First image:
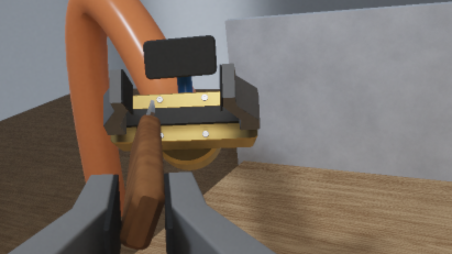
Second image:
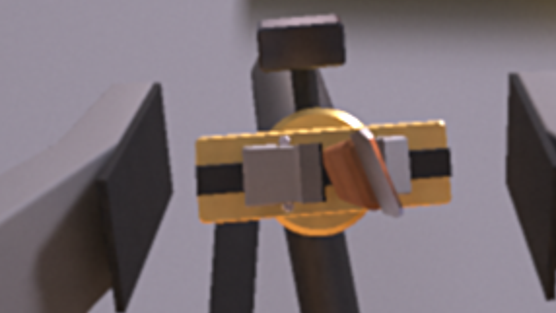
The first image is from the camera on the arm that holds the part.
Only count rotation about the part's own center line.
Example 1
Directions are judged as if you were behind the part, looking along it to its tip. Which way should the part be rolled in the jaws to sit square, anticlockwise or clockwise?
Anticlockwise
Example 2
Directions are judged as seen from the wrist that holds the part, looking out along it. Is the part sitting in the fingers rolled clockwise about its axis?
Yes
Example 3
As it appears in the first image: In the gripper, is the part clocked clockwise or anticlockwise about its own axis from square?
Clockwise
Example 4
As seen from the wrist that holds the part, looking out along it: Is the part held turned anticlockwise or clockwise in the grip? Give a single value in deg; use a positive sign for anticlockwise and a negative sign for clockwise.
-19.1
